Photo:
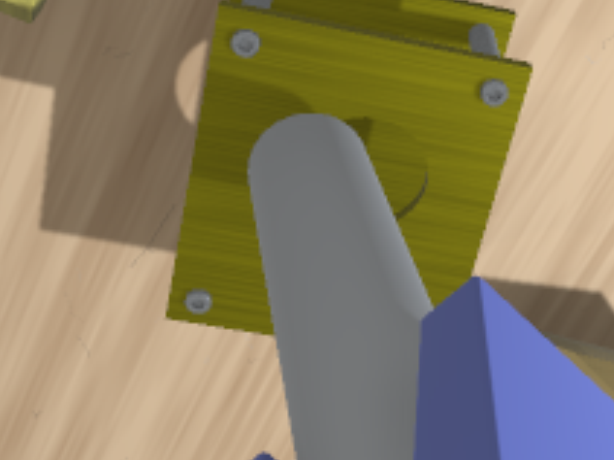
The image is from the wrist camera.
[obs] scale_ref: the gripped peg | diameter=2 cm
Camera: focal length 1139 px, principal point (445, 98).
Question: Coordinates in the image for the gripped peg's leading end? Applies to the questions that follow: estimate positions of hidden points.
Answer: (308, 169)
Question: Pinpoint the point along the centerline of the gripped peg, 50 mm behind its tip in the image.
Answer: (354, 323)
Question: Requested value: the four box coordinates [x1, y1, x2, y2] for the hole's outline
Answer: [301, 117, 427, 227]
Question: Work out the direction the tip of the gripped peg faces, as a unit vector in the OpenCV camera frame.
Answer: [-0.23, -0.34, 0.91]
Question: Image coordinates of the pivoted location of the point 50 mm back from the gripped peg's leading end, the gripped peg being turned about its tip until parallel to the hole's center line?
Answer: (287, 357)
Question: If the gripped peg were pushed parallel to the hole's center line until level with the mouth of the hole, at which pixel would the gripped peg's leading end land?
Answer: (311, 142)
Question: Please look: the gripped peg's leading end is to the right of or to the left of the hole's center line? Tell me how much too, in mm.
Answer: Left, 9.8 mm
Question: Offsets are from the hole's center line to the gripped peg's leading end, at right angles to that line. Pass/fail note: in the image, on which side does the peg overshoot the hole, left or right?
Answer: Left
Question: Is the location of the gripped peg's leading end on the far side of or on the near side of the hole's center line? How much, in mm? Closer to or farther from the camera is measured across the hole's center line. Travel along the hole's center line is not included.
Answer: Near side, 5.6 mm
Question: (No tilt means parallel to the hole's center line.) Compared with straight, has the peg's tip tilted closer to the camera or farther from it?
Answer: Farther from the camera.
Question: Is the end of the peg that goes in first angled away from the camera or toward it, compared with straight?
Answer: away
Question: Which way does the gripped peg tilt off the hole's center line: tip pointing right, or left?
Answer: Left
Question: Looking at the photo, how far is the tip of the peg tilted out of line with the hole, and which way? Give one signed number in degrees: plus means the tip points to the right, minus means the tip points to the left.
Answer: -9°
